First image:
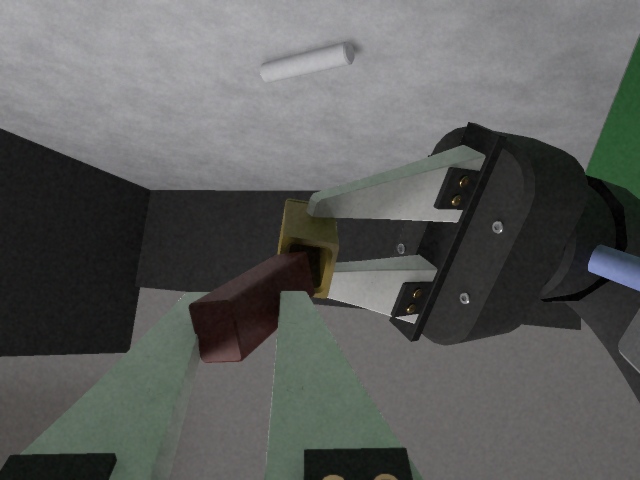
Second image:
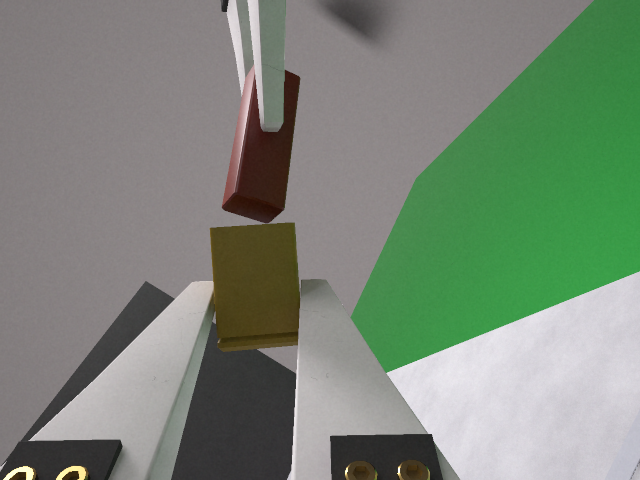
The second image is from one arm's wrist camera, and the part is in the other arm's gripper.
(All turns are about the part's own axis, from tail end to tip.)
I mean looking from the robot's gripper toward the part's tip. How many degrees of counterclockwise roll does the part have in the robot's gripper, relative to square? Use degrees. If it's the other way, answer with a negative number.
11
